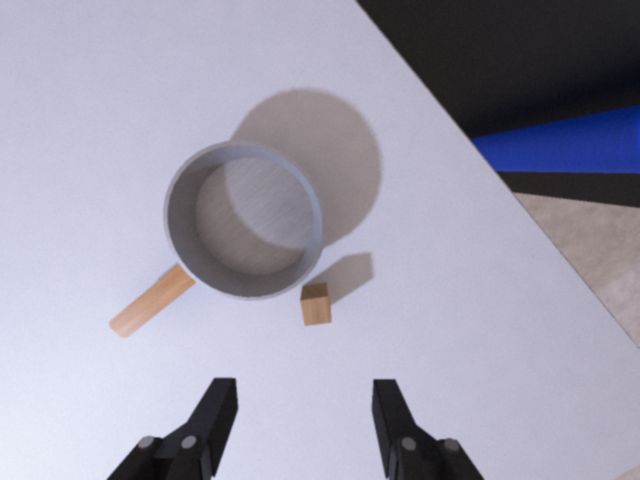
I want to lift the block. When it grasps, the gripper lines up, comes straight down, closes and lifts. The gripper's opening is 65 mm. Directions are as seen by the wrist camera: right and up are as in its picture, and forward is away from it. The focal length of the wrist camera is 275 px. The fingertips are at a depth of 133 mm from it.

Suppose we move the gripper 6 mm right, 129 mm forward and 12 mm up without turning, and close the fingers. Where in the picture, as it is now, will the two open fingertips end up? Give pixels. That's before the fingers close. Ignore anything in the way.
[284, 305] and [352, 305]

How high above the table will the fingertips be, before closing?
19 mm

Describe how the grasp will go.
It's held firmly, and lifts cleanly.
